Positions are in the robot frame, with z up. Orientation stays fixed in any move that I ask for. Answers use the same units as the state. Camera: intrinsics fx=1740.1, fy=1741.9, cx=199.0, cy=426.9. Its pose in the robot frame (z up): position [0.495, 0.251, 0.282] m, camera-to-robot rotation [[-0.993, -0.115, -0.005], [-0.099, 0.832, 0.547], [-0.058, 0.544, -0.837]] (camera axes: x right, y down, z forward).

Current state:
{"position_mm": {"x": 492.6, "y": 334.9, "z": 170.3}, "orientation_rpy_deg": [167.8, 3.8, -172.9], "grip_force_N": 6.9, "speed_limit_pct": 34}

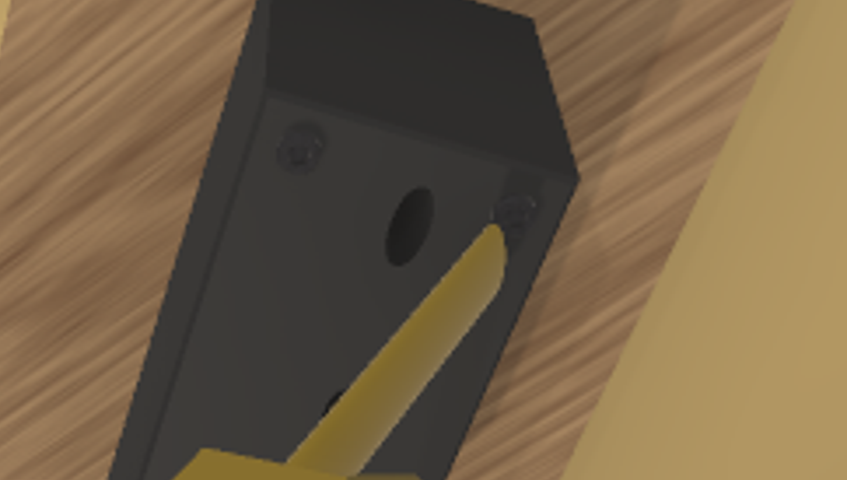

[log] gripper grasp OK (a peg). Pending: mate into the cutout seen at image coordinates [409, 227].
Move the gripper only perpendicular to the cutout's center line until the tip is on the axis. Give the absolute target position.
{"x": 501.6, "y": 333.5, "z": 170.3}
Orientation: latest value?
[167.8, 3.8, -172.9]
